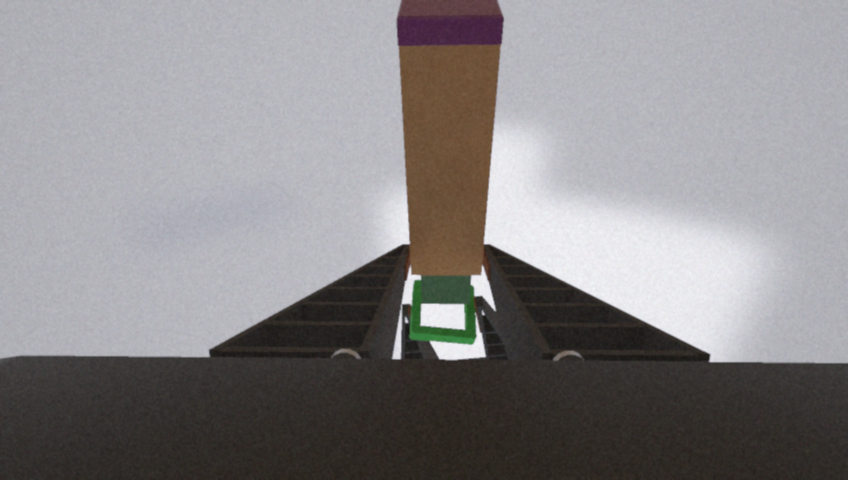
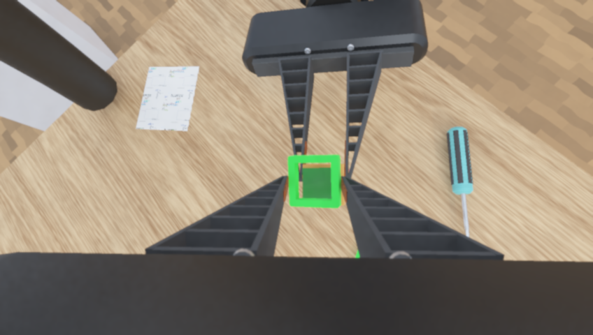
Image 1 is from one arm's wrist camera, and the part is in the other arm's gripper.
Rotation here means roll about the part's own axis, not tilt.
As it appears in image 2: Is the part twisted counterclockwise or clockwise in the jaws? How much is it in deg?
Counterclockwise, 2°
